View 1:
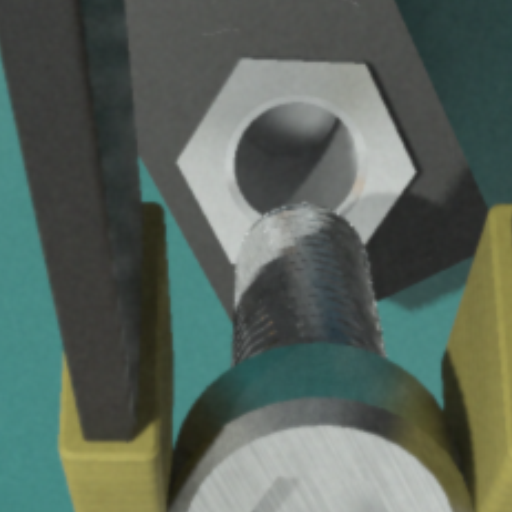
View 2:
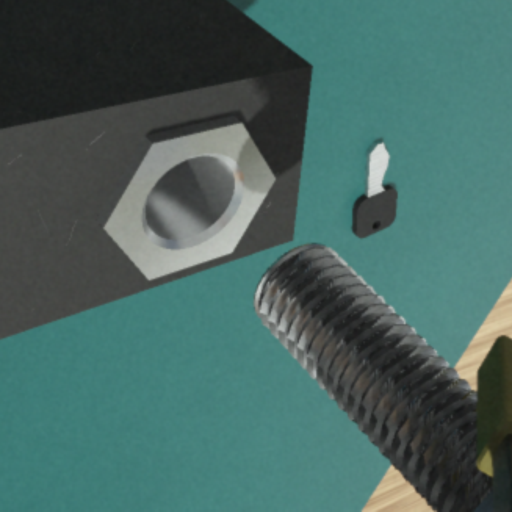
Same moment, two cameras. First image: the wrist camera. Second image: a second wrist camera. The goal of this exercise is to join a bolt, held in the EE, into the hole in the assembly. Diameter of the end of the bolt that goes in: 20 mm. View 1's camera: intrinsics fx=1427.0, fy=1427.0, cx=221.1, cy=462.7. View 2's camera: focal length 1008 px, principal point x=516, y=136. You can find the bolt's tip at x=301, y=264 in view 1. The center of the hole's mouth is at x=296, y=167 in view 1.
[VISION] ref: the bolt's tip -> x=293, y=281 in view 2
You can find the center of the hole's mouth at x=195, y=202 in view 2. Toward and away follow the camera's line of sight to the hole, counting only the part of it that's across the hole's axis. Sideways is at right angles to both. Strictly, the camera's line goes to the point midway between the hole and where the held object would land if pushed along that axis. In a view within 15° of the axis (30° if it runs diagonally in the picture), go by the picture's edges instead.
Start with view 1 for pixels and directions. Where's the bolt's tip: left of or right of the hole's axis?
left

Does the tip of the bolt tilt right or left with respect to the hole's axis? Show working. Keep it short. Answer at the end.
Tip at x=301, y=264
50 mm back along its center line: x=310, y=409
If it were straight, that would be at x=322, y=402
The difference has a component of 13.1 px left
At about 8.5 px/mm, that's 13.1 / 8.5 = 1.5 mm
Its rear end leans asin(1.5 / 50) = 2° that way, so its tip points right
Answer: right

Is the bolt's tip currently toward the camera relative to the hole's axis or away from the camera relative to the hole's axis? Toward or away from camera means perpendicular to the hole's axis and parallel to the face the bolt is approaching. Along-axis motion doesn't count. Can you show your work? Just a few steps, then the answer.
View 1: tip at x=301, y=264, hole at x=296, y=167
View 2: tip at x=293, y=281, hole at x=195, y=202
Let g be the gap along the axis, d the offset away from view 1's camera, and s the offset to the right in view 1
s ≈ -1.6 mm
In view 1 it looks 14.1 mm out along the axis: 0.26 g + 0.96 d + 0.01 s = 14.1
In view 2 it looks 24.8 mm out along the axis: 0.71 g + 0.57 d - 0.42 s = 24.8
Solving: g = 28.3 mm, d = 7.0 mm
Answer: away
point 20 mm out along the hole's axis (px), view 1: x=302, y=201
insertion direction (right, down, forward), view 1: [0.00, -0.45, 0.89]
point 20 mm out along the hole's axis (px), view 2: x=245, y=252
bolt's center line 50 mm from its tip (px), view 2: x=453, y=446
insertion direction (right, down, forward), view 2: [-0.68, -0.47, 0.56]
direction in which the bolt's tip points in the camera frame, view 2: [-0.68, -0.50, 0.54]
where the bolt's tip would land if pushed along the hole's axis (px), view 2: x=219, y=208
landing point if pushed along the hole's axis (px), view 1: x=293, y=208
